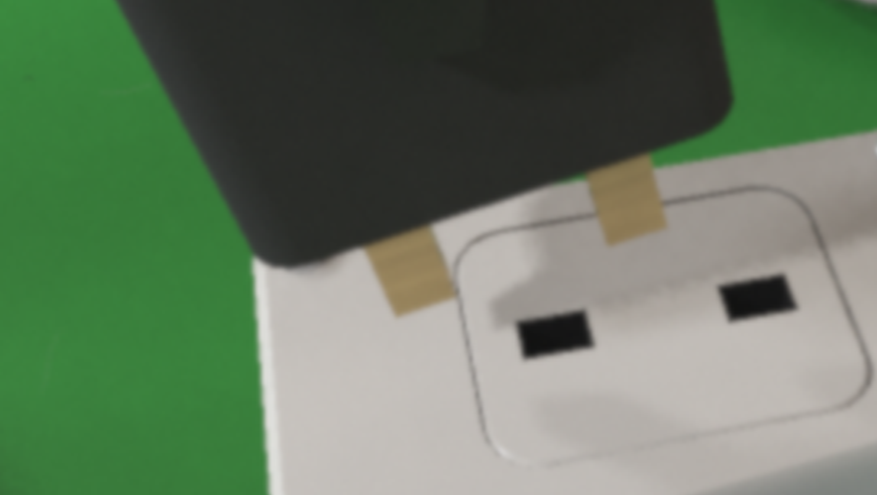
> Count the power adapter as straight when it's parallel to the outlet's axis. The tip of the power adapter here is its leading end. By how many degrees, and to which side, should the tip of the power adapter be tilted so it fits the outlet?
9° to the left
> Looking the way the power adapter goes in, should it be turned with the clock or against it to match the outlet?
With it
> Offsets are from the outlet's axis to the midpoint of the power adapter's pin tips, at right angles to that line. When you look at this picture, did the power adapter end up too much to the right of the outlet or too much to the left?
left
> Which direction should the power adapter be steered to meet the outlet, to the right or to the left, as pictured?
It should be steered to the right.
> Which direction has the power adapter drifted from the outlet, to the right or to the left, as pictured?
It has drifted to the left.
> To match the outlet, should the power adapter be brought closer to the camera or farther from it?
Farther
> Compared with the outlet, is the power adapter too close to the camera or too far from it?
Too close
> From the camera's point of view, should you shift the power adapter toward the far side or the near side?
The far side
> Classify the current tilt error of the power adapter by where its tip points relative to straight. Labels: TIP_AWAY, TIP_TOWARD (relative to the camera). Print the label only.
TIP_AWAY
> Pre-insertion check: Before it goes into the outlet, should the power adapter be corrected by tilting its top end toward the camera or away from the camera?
Its top end should be tilted 2° away from the camera.
